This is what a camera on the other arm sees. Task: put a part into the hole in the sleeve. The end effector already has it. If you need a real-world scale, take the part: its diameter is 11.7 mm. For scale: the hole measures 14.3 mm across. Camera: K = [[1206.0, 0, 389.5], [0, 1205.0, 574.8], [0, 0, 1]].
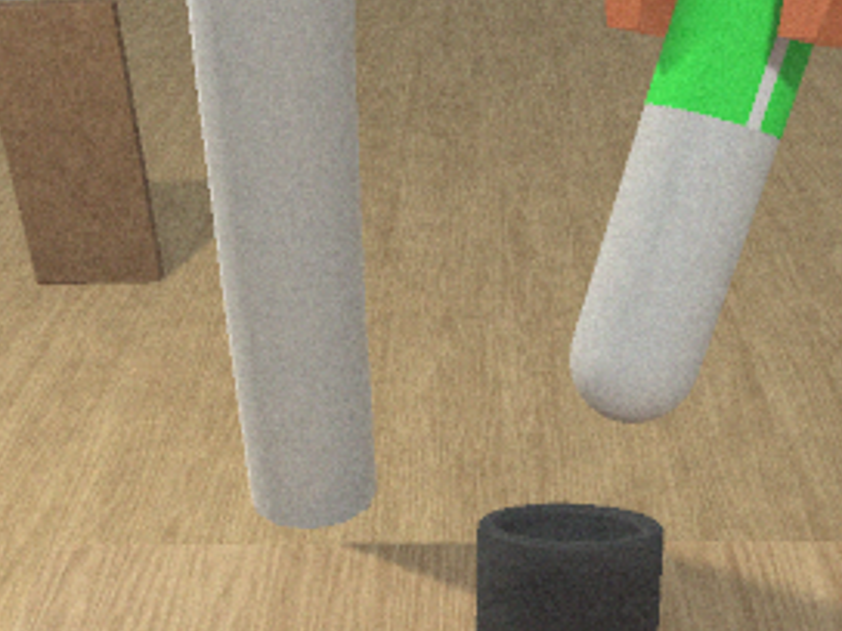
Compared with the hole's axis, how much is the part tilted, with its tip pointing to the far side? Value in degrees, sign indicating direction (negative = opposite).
1.3

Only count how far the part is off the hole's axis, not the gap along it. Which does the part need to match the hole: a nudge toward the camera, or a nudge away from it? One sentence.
It needs a nudge away from the camera.

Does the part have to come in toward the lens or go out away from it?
out

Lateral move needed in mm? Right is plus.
-3.8 mm

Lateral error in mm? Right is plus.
3.8 mm

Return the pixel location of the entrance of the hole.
(570, 522)

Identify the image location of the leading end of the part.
(614, 419)

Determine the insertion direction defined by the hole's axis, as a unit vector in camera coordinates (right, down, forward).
[0.00, 0.96, 0.28]

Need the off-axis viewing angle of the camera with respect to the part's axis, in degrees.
80.8°

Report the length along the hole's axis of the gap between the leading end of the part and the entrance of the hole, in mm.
11.7 mm

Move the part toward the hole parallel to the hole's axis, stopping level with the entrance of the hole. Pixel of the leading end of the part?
(608, 543)
